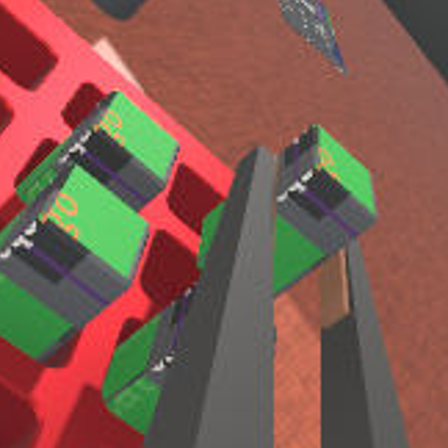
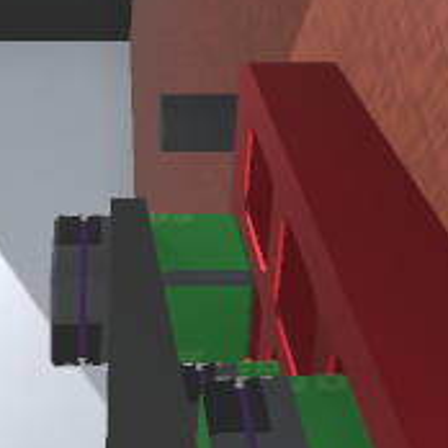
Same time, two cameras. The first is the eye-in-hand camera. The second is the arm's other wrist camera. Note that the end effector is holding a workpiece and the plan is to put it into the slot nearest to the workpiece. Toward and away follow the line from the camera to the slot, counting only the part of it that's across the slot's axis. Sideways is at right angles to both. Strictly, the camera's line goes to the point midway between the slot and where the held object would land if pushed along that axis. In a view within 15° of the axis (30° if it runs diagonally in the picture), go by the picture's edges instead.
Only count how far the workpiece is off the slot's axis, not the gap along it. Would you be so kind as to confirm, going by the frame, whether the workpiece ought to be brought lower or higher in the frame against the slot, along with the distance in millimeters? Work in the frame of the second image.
Lower, 3.5 mm
